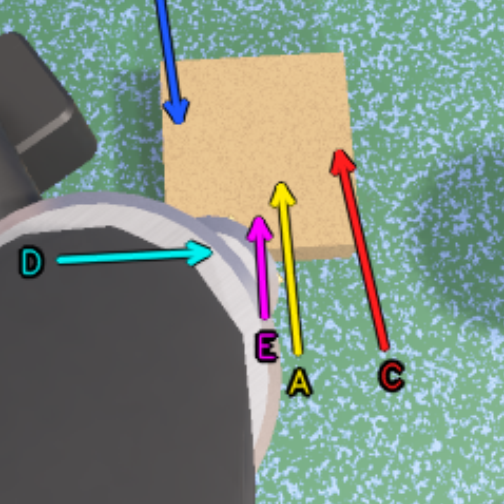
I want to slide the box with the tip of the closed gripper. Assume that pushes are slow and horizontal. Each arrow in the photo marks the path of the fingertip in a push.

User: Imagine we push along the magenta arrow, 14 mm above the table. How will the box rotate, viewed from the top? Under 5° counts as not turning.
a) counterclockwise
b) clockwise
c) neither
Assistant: c
